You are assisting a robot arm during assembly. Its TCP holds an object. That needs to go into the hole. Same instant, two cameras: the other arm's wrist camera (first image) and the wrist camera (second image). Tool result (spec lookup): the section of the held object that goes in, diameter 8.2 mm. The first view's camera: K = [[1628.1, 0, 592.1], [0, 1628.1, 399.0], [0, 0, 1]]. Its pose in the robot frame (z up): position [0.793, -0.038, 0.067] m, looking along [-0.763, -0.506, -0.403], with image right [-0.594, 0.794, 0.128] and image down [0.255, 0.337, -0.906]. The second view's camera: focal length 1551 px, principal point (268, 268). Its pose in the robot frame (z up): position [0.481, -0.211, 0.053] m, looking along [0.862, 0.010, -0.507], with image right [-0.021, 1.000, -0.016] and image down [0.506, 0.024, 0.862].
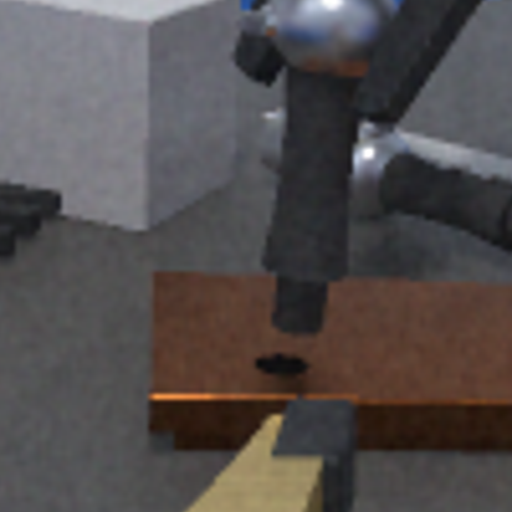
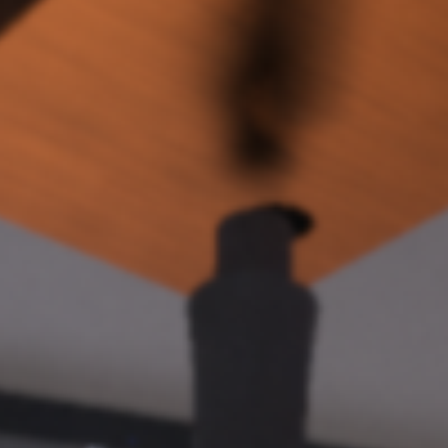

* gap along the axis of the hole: 4.3 mm
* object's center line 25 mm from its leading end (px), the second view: (250, 440)
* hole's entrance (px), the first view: (281, 365)

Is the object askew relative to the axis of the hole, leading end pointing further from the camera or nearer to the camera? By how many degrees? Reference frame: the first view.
nearer, 3°

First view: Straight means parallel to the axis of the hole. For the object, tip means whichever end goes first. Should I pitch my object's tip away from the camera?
Yes.
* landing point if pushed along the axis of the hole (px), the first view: (295, 351)
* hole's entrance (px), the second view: (277, 223)
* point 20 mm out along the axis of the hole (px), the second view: (274, 387)
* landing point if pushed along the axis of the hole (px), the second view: (254, 195)
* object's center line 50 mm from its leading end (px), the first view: (335, 13)
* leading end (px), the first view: (297, 327)
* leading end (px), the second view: (254, 230)
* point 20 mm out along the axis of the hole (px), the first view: (288, 245)

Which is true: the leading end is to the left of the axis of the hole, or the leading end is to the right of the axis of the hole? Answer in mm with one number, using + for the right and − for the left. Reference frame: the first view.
2.1

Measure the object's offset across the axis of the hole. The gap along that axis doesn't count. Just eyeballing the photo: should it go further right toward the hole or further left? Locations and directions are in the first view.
It should go further left.

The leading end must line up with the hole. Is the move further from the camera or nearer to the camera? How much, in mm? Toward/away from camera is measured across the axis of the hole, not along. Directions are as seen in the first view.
nearer, 5.6 mm

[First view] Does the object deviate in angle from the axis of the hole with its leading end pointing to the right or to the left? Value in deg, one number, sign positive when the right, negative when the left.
-3

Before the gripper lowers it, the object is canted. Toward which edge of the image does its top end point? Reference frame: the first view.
Right

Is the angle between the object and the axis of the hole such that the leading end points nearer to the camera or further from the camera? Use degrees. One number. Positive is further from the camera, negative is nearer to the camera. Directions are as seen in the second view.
4

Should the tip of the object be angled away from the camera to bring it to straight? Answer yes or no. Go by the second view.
no

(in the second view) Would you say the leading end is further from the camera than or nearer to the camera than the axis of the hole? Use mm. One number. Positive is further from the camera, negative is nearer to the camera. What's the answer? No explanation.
-5.5

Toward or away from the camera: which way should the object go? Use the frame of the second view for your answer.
Away from the camera
